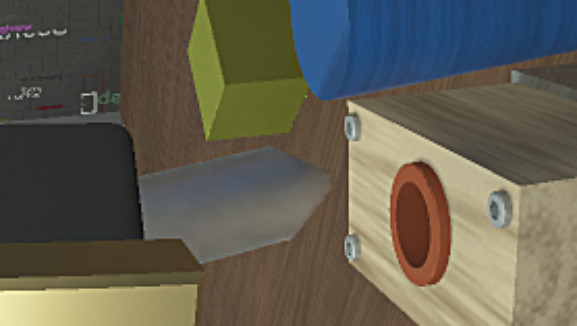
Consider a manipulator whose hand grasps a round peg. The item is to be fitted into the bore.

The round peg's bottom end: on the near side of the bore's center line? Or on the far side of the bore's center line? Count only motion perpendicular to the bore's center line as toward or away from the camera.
near side

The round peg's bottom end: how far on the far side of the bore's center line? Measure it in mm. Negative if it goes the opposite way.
-12

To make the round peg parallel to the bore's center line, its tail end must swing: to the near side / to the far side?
far side

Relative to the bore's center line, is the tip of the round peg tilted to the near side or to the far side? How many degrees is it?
12.9° to the far side
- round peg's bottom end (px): (323, 180)
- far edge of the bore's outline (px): (396, 226)
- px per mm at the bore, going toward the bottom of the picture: 4.8
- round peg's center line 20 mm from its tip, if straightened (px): (224, 192)
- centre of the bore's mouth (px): (412, 225)

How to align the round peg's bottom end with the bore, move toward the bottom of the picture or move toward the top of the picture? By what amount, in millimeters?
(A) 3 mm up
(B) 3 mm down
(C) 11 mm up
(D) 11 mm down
D

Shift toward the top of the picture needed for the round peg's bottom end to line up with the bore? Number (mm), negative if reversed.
-11
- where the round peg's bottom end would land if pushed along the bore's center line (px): (430, 167)
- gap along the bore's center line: 23 mm

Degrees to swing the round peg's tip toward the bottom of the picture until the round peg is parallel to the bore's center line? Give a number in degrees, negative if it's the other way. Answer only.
7.3
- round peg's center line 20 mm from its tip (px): (234, 204)
